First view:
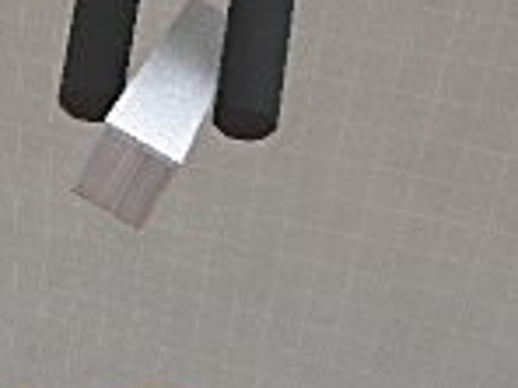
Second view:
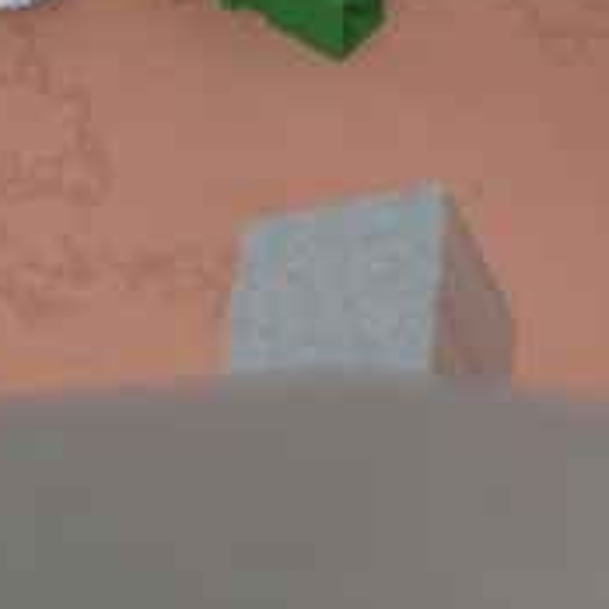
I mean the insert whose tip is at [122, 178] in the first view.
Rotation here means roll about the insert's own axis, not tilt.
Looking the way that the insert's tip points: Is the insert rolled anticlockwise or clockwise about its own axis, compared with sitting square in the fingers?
anticlockwise
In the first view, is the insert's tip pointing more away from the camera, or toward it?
toward
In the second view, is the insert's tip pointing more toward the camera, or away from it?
away
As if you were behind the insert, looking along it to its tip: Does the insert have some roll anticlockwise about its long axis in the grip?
yes
